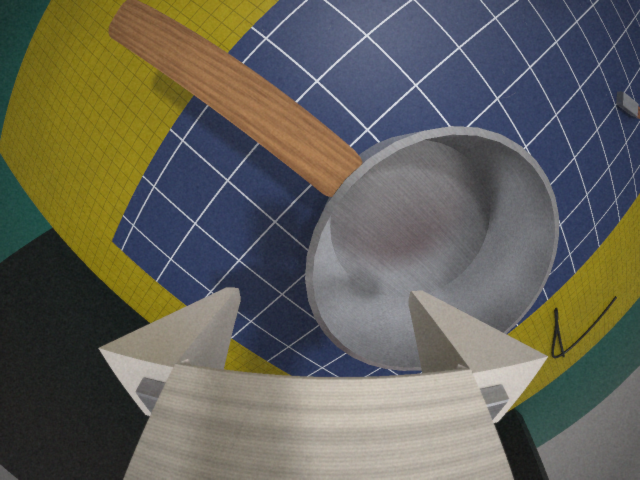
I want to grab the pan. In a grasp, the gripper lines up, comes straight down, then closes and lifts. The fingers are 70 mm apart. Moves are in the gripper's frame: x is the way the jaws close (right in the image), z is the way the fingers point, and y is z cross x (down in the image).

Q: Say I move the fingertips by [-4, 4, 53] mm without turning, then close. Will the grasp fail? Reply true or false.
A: false

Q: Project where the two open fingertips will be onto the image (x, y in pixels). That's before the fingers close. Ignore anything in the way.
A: [257, 245] and [378, 247]
